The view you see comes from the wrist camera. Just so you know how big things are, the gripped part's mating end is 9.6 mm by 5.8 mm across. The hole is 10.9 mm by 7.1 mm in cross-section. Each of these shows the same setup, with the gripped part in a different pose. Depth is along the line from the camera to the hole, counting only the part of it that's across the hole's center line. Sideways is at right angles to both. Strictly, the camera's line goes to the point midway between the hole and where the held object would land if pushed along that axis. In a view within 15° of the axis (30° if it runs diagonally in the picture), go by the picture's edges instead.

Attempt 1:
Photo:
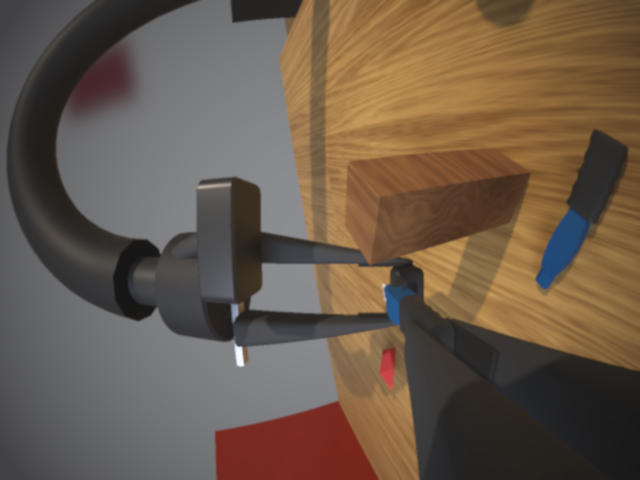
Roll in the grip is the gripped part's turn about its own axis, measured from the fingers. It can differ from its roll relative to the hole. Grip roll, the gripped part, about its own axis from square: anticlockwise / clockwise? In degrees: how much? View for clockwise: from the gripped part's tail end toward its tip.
6 deg anticlockwise

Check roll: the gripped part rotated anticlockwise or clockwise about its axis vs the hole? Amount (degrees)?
2 deg anticlockwise

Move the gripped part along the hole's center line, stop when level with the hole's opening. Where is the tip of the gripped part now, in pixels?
(387, 290)

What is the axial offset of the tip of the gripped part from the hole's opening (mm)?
4.8

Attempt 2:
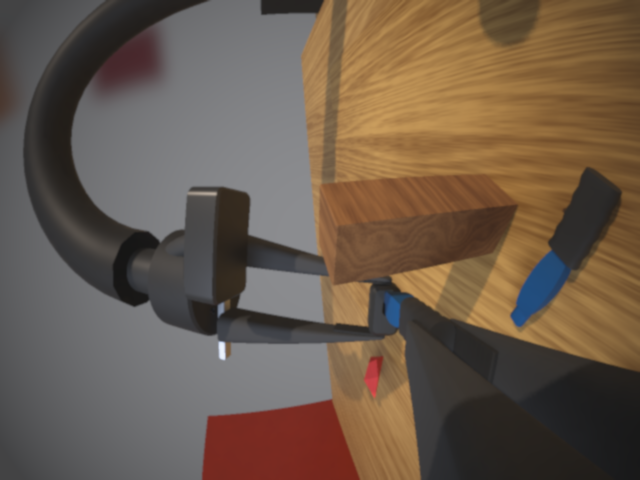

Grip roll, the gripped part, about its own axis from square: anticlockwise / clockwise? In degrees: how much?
0 deg

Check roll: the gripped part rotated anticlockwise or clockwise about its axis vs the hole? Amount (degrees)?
1 deg anticlockwise

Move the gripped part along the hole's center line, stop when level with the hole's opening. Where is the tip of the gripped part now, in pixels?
(387, 294)

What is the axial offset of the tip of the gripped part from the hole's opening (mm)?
7.1

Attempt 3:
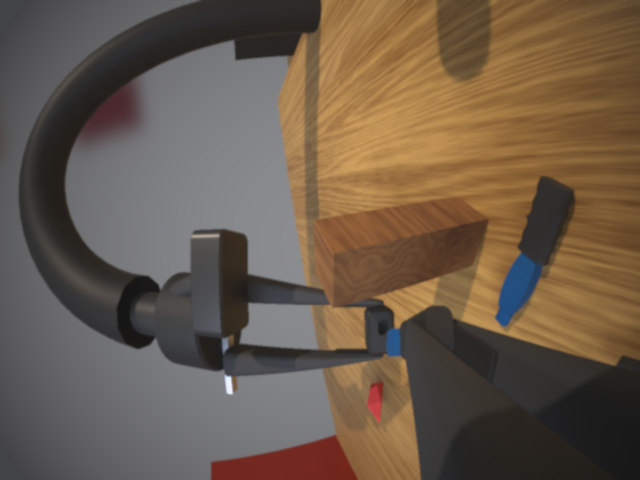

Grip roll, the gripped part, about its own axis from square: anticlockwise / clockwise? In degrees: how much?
0 deg

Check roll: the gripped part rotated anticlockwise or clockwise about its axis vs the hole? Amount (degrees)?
4 deg clockwise

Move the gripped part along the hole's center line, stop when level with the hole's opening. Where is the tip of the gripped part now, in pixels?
(383, 335)

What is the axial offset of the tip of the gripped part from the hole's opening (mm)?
25.1

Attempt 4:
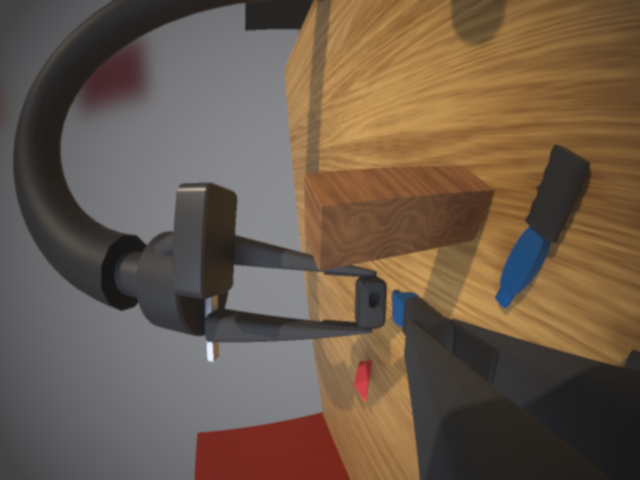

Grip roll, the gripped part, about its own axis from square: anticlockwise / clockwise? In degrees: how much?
0 deg

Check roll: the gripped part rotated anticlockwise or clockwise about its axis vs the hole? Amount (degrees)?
0 deg

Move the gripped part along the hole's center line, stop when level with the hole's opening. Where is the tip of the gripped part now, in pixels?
(391, 293)

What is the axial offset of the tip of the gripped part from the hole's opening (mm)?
12.0

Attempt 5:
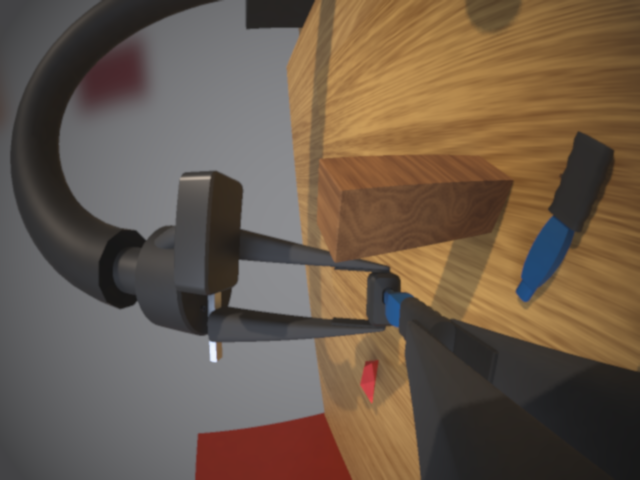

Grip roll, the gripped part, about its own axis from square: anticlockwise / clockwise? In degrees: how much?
0 deg

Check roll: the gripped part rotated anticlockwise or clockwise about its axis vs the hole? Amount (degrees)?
0 deg

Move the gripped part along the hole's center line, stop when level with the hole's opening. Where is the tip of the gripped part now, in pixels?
(388, 296)

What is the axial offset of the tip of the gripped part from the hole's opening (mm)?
2.7
